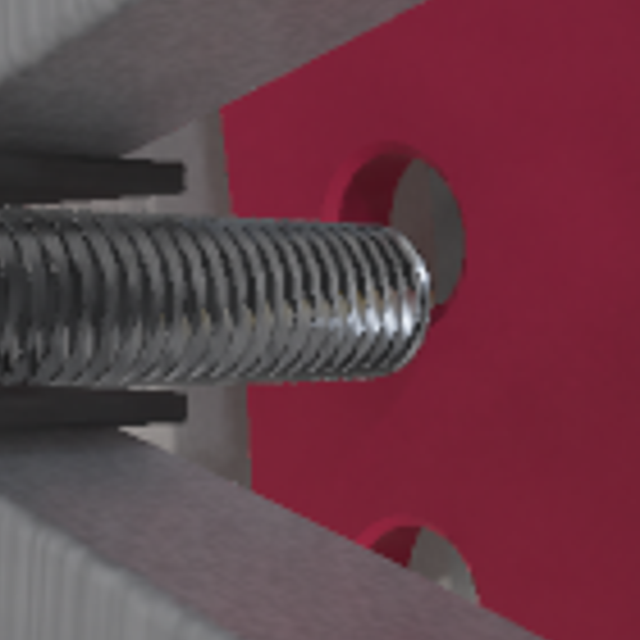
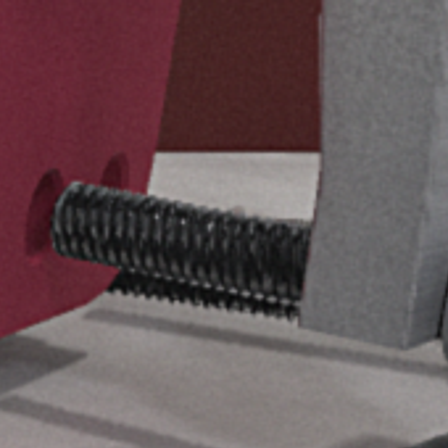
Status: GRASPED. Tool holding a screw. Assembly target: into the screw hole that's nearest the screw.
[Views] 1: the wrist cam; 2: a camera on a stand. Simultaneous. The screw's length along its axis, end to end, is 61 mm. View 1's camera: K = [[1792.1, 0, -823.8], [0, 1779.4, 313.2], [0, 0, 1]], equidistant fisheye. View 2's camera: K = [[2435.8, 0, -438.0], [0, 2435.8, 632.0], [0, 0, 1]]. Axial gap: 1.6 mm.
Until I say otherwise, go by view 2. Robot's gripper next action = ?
Swing the screw's back end 7° further from the camera, pivoting on its leading end. Move the screw 3.8 mm nearer to the camera. Then slide it straight in.
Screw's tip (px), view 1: [378, 301]
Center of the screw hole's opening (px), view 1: [391, 238]
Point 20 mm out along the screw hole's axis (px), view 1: [191, 274]
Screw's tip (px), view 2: [66, 218]
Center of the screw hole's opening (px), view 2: [44, 216]
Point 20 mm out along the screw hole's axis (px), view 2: [194, 244]
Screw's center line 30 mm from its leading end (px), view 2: [284, 262]
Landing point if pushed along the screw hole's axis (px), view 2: [55, 216]
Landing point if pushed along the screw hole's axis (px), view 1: [392, 298]
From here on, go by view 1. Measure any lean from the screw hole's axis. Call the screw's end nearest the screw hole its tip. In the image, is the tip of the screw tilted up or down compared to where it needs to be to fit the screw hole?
down
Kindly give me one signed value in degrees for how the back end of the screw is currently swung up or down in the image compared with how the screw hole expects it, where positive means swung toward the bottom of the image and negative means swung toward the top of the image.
-7°
